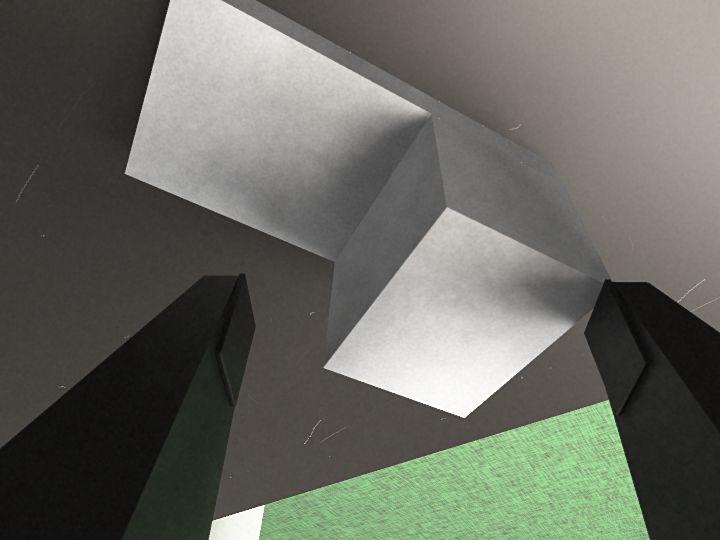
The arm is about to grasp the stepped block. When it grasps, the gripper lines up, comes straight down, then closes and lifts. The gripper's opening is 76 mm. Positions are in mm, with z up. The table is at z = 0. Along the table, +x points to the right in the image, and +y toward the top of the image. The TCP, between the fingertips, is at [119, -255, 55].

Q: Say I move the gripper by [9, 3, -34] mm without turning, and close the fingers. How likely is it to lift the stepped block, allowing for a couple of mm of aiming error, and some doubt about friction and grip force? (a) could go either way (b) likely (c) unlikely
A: b
